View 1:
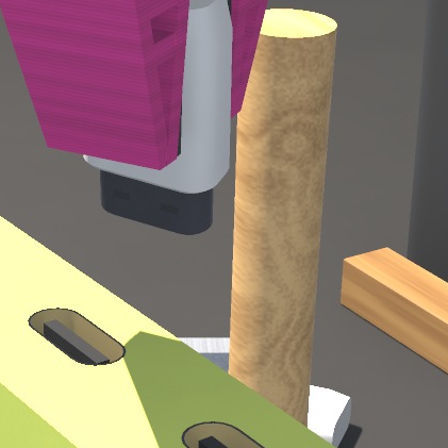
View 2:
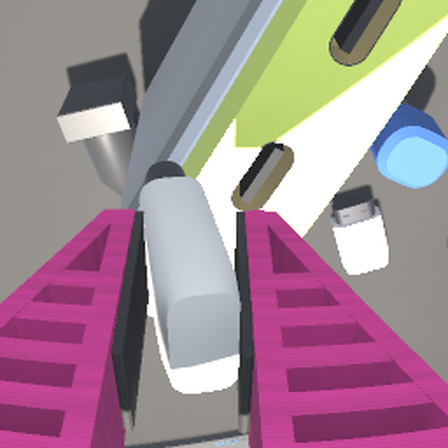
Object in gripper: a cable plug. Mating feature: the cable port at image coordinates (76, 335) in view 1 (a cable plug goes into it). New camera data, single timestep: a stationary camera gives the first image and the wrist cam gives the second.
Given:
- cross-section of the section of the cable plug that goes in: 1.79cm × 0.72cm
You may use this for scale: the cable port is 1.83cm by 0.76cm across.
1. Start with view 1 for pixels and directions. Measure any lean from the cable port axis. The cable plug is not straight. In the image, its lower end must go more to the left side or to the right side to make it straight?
left
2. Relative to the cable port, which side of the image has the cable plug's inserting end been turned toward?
Right
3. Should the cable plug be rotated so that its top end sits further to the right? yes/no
yes
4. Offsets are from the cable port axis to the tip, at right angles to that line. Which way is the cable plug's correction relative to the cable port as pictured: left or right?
Left
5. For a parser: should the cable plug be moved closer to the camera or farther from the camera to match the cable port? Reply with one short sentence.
It should be moved closer to the camera.
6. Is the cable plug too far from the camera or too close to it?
Too far from the camera, by 14.9 mm.
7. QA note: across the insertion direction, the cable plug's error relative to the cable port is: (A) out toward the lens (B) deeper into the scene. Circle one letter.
B
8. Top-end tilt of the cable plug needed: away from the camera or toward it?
The top end needs tilting 11.8° away from the camera.
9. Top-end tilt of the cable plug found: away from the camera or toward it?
The top end is tilted 11.8° toward the camera.
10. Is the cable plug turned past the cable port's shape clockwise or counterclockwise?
counterclockwise
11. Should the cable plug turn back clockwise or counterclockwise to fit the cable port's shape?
clockwise
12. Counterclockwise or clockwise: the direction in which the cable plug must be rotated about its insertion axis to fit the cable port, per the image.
clockwise
